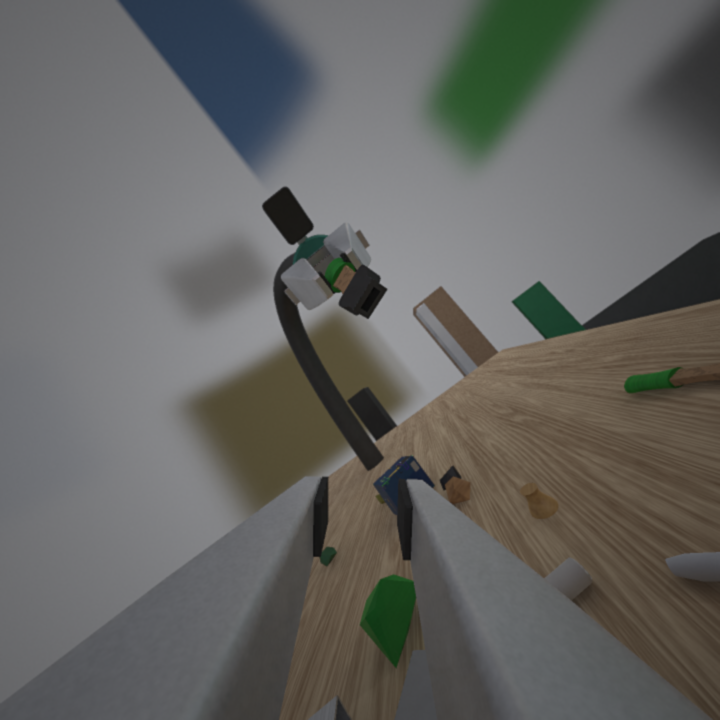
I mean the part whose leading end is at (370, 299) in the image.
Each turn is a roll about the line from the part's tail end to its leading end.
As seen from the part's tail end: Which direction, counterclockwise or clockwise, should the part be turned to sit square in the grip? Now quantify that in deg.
21.1° counterclockwise

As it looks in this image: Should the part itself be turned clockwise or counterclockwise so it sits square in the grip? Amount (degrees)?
21.1° clockwise

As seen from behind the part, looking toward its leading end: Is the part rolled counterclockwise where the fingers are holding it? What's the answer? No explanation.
No

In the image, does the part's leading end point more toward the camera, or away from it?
Toward
